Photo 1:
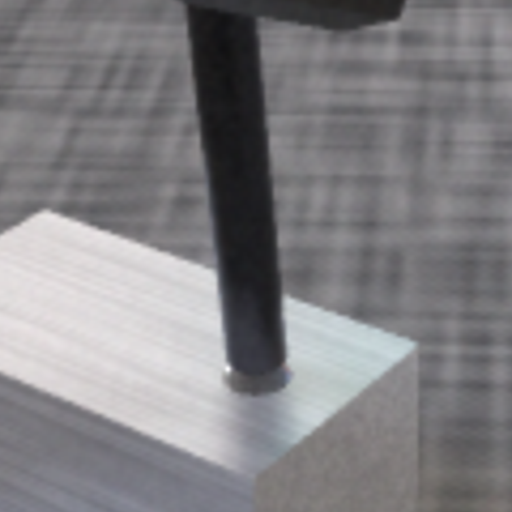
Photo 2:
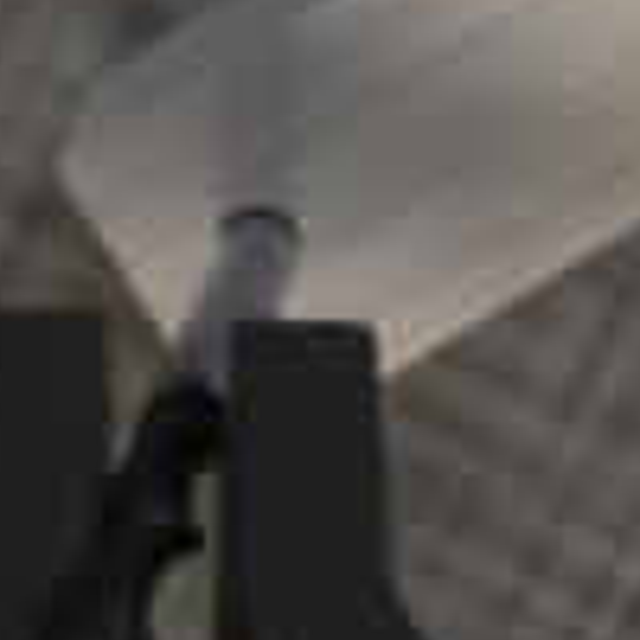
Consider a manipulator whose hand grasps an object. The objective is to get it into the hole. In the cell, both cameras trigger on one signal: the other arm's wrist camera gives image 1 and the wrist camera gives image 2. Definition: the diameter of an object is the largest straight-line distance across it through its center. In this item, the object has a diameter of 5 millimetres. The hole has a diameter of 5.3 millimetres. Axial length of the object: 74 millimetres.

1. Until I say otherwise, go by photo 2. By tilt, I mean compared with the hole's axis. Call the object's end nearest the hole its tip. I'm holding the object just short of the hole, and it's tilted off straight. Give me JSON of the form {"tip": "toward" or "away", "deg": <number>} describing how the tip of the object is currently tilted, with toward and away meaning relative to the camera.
{"tip": "away", "deg": 4}
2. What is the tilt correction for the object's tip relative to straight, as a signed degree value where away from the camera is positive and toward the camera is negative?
-4°
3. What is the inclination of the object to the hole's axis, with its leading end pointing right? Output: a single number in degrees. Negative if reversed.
4
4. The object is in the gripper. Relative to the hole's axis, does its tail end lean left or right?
left
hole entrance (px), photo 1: (257, 376)
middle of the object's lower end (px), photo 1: (257, 360)
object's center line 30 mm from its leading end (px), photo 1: (222, 24)
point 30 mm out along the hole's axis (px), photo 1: (242, 26)
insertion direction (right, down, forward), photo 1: [0.03, 0.84, 0.53]
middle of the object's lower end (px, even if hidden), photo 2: (259, 255)
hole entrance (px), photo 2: (258, 246)
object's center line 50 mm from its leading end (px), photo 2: (137, 558)
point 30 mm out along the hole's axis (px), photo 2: (240, 437)
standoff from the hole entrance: 1.5 mm
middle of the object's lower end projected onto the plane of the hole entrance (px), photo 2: (260, 248)
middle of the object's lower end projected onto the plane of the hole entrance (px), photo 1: (257, 375)
